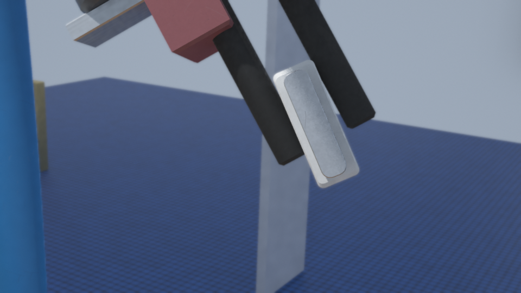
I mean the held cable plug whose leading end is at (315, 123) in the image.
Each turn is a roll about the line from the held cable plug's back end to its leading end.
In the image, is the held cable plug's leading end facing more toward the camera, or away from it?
toward
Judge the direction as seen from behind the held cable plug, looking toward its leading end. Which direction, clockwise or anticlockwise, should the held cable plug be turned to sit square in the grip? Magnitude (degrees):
5.1° clockwise
